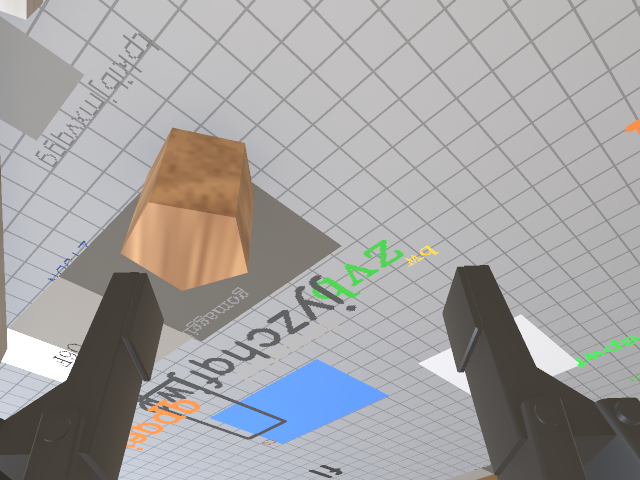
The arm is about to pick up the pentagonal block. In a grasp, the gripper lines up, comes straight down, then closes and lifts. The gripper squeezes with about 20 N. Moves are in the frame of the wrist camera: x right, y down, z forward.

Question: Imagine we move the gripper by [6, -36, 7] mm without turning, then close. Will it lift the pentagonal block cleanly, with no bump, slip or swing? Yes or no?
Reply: No
